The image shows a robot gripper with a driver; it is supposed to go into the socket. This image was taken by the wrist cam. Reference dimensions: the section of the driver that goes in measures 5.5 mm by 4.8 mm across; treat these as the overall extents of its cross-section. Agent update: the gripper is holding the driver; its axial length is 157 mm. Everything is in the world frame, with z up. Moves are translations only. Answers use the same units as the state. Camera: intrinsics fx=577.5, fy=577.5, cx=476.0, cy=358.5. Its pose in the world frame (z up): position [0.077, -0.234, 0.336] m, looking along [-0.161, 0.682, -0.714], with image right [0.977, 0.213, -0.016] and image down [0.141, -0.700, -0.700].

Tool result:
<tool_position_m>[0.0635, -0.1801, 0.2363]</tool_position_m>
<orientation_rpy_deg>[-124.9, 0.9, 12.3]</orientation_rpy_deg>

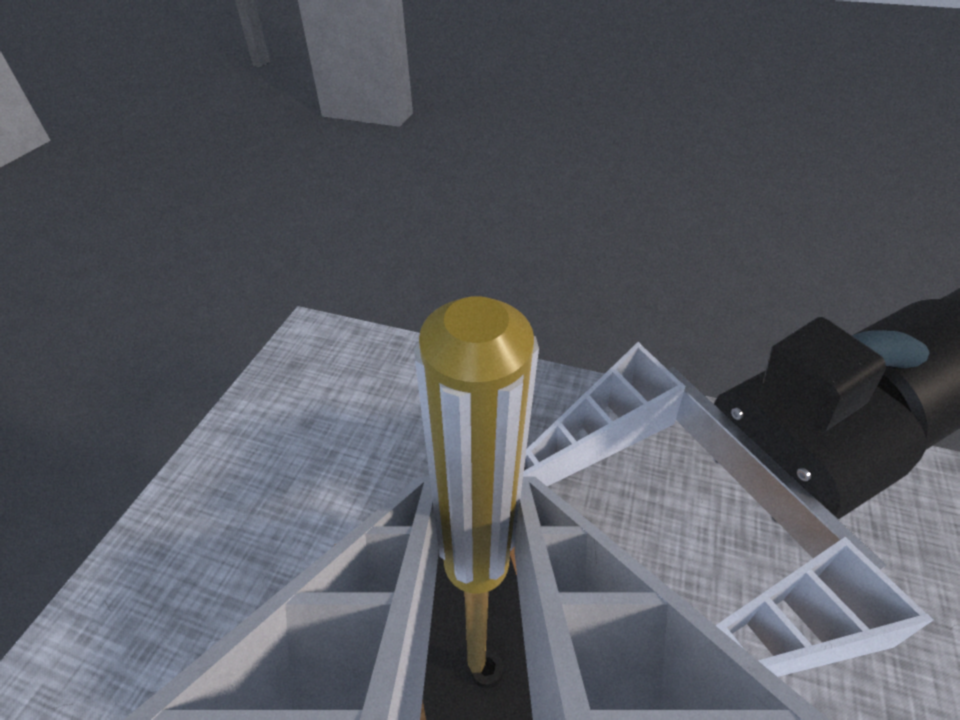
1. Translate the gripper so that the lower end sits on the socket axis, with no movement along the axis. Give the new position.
[0.0669, -0.1799, 0.2363]
